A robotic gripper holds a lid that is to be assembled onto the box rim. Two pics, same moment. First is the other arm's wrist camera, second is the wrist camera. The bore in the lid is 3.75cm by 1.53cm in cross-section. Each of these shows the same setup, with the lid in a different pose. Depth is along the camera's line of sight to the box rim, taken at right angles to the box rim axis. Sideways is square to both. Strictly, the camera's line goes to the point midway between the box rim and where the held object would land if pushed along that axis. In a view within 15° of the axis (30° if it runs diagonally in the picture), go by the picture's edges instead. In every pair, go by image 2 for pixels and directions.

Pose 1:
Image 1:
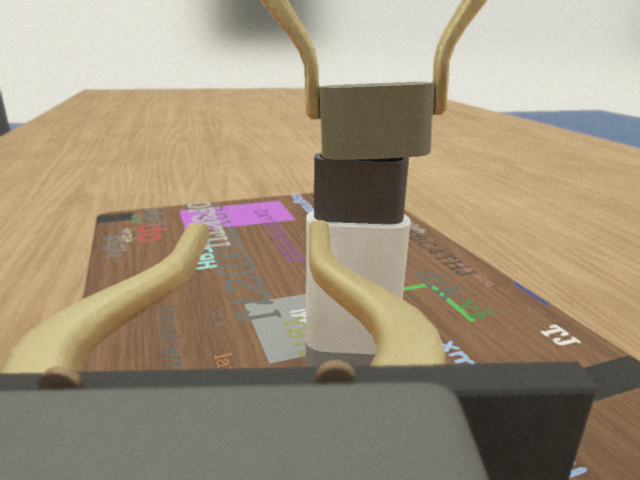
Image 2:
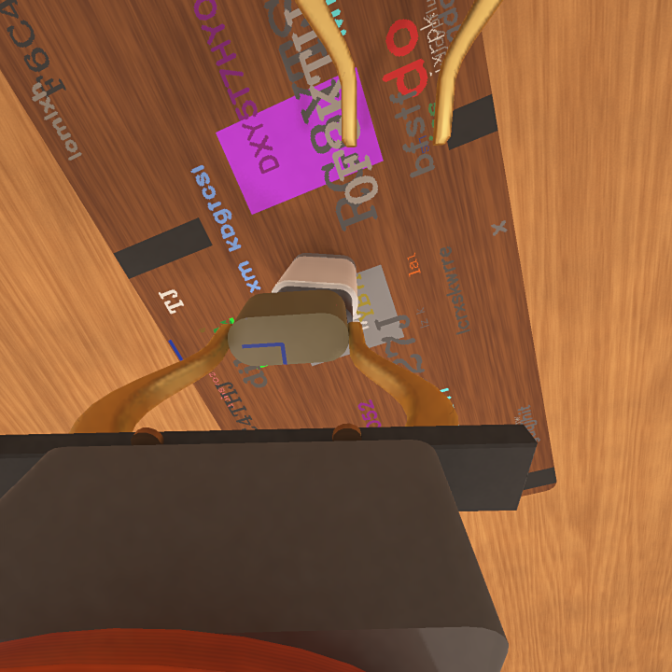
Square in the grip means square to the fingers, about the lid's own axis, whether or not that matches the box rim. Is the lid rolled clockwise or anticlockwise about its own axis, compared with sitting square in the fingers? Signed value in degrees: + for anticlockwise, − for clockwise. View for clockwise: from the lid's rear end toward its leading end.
+3
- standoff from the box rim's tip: 2.2 mm

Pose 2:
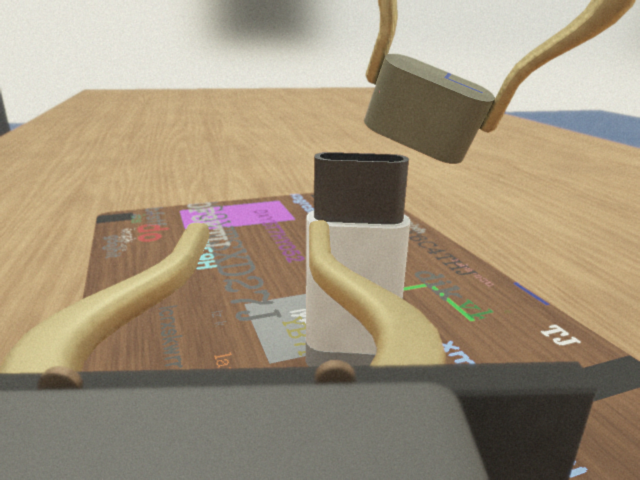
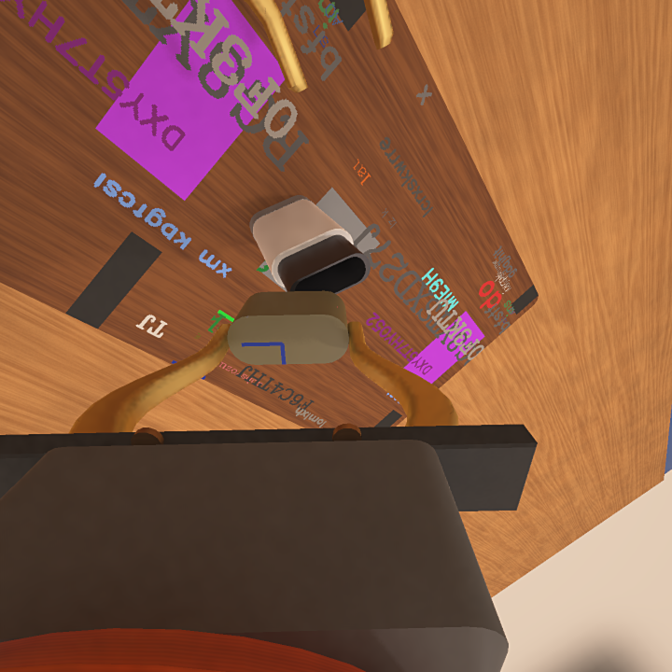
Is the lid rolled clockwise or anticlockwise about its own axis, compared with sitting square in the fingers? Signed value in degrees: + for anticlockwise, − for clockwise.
0
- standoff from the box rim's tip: 7.0 mm

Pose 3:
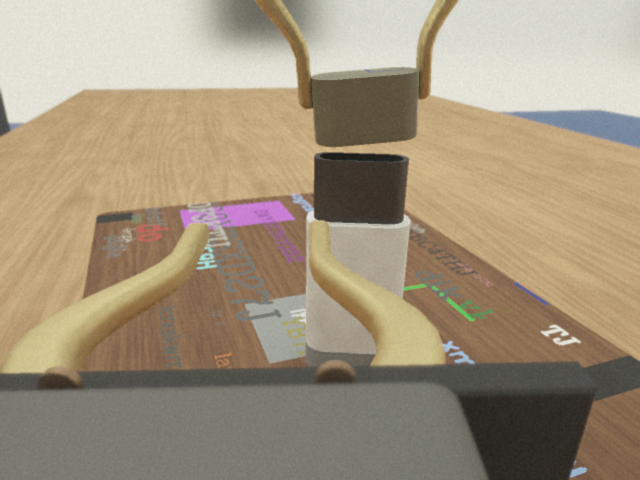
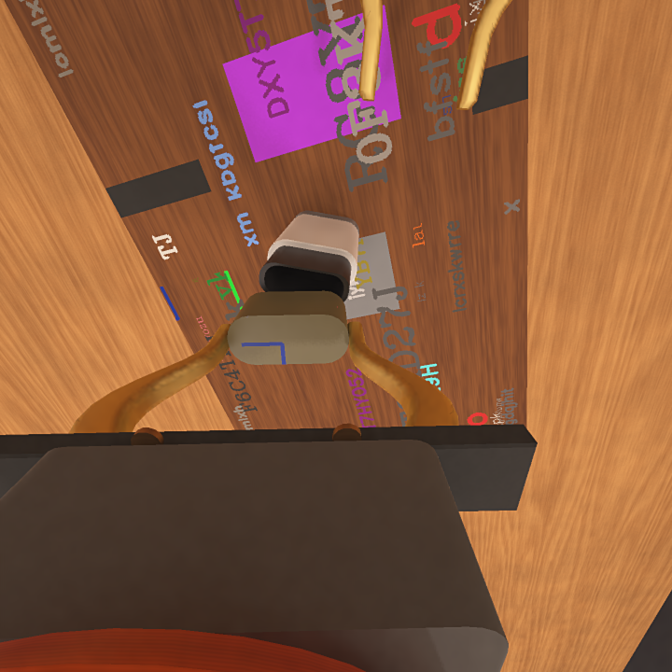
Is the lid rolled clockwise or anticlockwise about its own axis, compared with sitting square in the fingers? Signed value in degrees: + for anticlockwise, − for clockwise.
0
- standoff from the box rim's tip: 5.3 mm
